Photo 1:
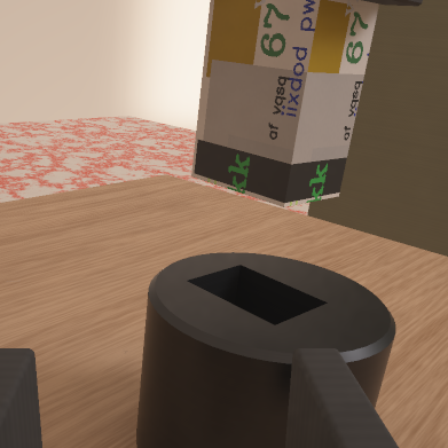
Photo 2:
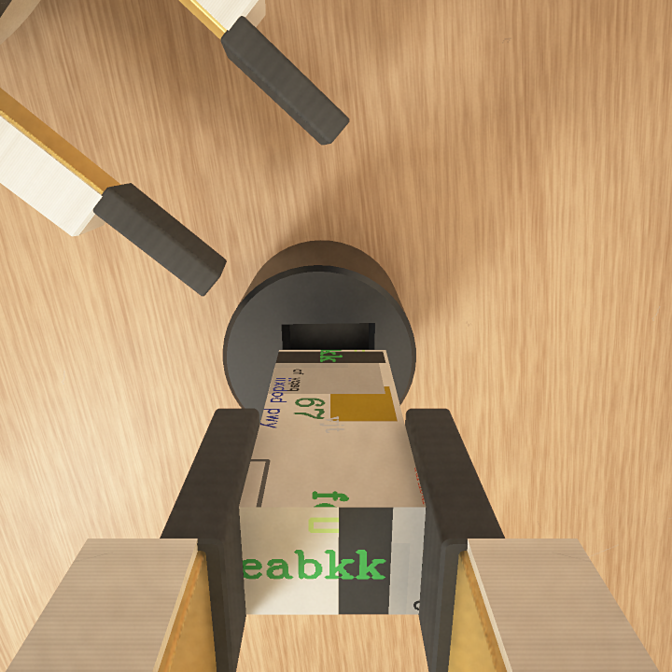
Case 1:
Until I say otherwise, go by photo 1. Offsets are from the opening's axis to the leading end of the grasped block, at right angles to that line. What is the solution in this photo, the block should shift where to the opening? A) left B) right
B
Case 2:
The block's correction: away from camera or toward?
Away from the camera.
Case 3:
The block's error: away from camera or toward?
Toward the camera.
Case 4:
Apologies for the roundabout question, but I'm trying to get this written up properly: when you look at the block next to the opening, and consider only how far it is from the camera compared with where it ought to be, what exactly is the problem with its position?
It's too close to the camera
